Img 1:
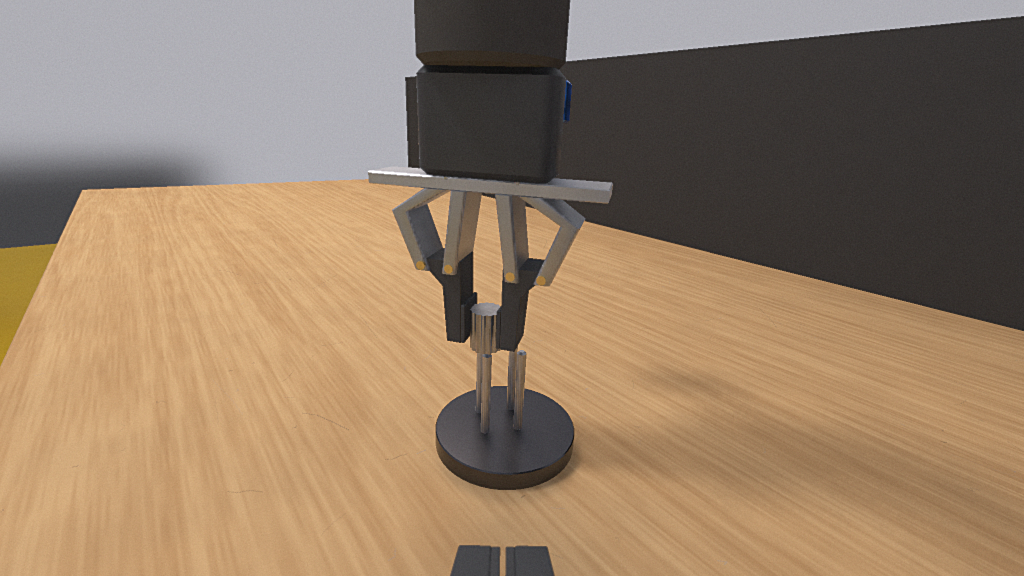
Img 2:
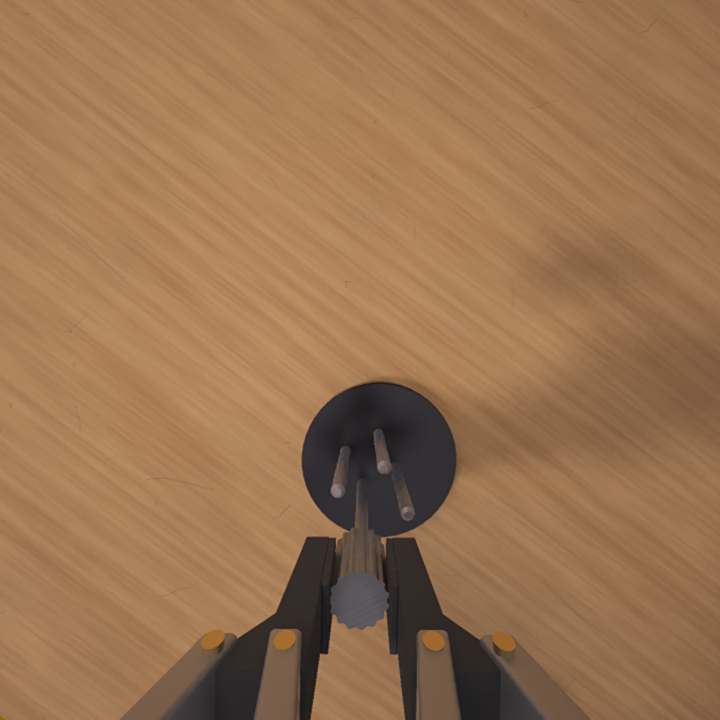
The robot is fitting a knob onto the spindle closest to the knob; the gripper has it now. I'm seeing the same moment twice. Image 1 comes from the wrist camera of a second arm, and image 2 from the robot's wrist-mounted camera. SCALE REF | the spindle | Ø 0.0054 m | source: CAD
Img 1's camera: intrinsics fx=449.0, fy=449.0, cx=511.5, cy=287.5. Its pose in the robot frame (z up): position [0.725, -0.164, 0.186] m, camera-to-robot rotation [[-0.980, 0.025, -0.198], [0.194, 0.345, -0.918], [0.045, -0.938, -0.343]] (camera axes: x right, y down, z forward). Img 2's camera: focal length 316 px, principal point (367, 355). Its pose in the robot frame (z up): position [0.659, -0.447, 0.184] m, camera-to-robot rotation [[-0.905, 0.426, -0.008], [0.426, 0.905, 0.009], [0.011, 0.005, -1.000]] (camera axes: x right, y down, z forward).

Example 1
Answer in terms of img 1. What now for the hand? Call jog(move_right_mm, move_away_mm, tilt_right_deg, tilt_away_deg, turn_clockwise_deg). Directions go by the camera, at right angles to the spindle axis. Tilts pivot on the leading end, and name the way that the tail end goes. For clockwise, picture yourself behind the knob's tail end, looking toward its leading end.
jog(0.8, 1.1, 0, 1, 0)
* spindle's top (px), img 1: (487, 353)
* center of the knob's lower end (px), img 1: (486, 346)
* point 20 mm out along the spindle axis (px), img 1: (488, 320)
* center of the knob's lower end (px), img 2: (359, 550)
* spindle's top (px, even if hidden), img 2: (361, 539)
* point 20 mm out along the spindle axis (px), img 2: (360, 576)
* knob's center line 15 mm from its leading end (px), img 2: (359, 581)
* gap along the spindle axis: 5.1 mm
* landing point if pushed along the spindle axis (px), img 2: (360, 542)
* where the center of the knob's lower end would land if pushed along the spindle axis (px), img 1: (485, 354)
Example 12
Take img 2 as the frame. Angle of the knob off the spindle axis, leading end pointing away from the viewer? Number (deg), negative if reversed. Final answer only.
-1
